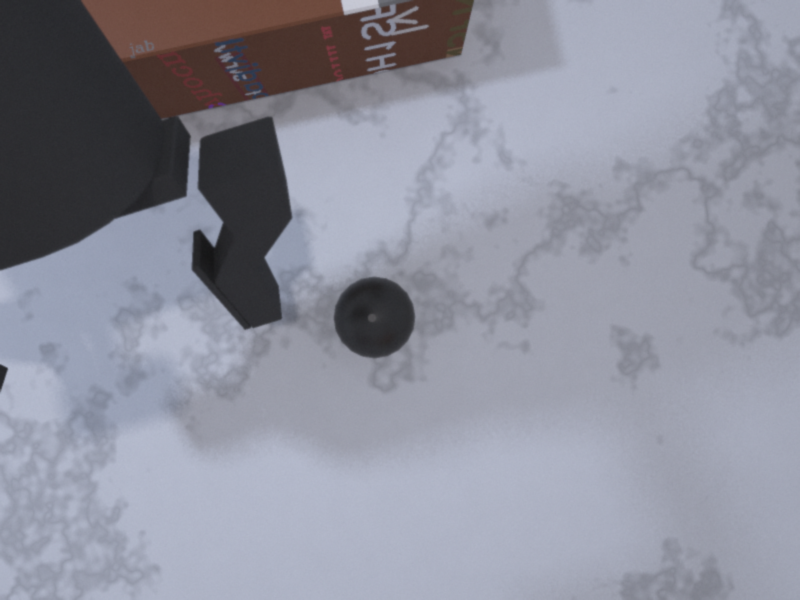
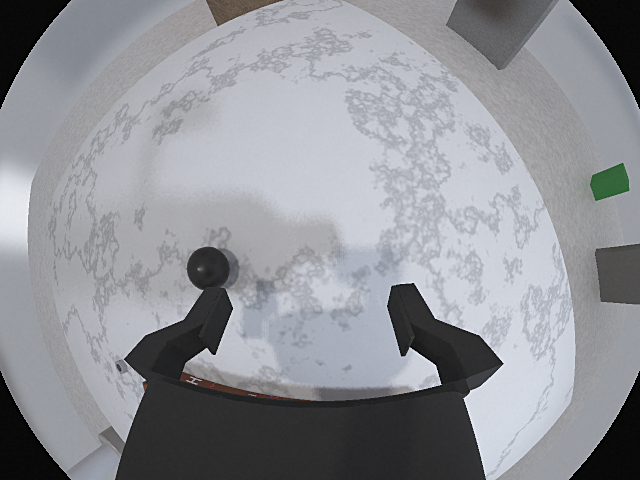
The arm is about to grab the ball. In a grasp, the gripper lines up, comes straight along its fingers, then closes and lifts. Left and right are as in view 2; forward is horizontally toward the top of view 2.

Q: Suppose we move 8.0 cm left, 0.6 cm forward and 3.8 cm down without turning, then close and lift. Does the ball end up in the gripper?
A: Yes

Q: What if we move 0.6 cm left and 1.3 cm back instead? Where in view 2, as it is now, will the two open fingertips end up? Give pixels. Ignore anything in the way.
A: [220, 322] and [375, 323]

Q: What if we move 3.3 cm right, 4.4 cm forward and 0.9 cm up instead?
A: [291, 206] and [453, 204]
